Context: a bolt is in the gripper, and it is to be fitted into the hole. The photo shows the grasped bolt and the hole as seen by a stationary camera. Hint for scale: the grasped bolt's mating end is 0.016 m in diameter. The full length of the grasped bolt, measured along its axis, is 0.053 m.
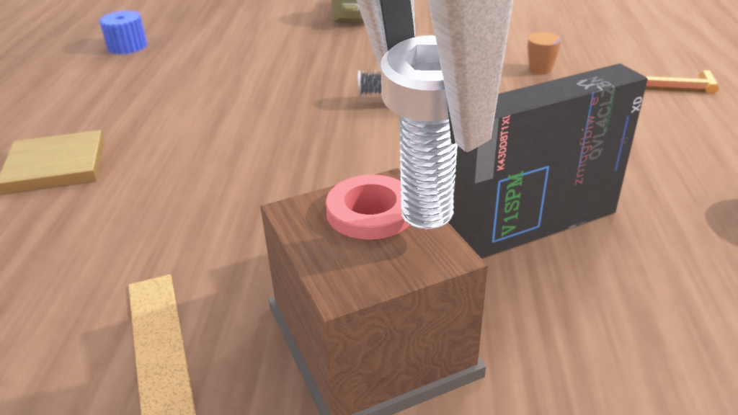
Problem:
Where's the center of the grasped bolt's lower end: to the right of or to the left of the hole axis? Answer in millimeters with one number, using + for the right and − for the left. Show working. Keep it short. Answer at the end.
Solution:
Bottom at [426, 212], hole at [370, 198]
Gap along the axis ≈ 4.6 mm
Pushed straight in, it lands at [426, 224]
Its miss has a component of 55.9 px to the right
Scale that way ≈ 3.19 px/mm
Offset = 55.9 / 3.19 = 17.5 mm
Final answer: +17.5
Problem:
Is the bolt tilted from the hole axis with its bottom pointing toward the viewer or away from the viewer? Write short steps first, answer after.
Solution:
If it were straight, the bolt would be seen about 53° from end-on
It's seen about 47° from end-on
Its rear end leans 53 - 47 = 6° toward the viewer, so its bottom points away from the viewer
Final answer: away
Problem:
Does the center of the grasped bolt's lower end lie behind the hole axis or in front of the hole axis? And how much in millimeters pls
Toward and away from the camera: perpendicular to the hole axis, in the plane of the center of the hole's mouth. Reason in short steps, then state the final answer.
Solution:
Bottom at [426, 212], hole at [370, 198]
Gap along the axis ≈ 4.6 mm
Pushed straight in, it lands at [426, 224]
Its miss has a component of 26.1 px toward the viewer
Scale that way ≈ 1.9 px/mm
Offset = 26.1 / 1.9 = 13.7 mm
Final answer: 13.7 mm in front
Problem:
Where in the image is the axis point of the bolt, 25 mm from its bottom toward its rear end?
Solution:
[428, 146]
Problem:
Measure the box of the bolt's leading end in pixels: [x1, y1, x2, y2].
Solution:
[402, 196, 450, 229]
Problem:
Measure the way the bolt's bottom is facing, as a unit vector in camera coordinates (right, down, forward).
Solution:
[0.04, 0.73, 0.68]
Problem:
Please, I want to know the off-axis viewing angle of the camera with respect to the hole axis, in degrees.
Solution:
54
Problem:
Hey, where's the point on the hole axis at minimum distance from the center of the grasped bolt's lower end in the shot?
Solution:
[370, 187]
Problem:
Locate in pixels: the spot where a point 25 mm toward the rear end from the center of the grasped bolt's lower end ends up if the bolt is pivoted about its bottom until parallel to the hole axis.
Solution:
[428, 140]
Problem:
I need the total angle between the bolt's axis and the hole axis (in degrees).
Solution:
7
